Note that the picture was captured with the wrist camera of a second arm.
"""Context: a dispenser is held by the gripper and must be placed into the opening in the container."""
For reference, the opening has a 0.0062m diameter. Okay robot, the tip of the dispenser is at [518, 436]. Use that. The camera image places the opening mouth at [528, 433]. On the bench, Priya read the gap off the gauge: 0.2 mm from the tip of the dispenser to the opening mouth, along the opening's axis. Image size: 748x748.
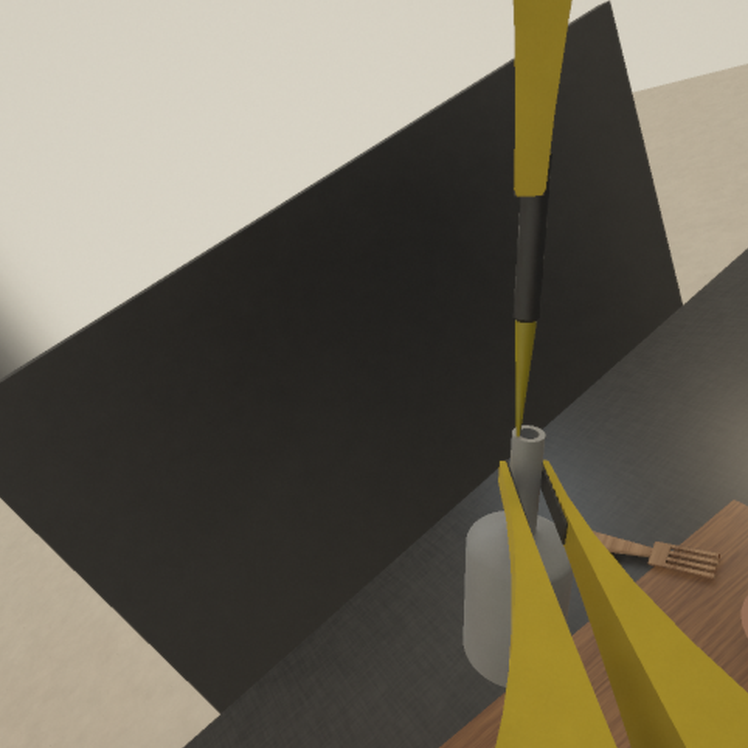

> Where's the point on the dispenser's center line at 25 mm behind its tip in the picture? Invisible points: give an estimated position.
[523, 357]

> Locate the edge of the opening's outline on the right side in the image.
[539, 434]

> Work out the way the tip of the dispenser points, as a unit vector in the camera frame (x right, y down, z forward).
[0.04, 0.94, 0.33]

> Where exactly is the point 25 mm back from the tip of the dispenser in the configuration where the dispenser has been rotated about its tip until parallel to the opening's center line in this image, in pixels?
[523, 360]

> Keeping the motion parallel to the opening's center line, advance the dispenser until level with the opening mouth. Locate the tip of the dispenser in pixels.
[517, 436]

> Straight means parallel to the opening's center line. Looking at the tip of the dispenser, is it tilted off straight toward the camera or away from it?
Toward

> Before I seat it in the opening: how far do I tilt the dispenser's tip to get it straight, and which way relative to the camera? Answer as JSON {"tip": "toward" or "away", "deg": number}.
{"tip": "away", "deg": 6.3}

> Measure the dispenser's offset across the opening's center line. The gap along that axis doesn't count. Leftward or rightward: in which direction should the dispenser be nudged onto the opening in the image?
Rightward

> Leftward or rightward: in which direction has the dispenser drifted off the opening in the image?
Leftward

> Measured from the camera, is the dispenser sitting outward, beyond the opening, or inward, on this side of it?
Inward

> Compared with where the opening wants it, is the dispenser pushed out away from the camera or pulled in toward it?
Pulled in
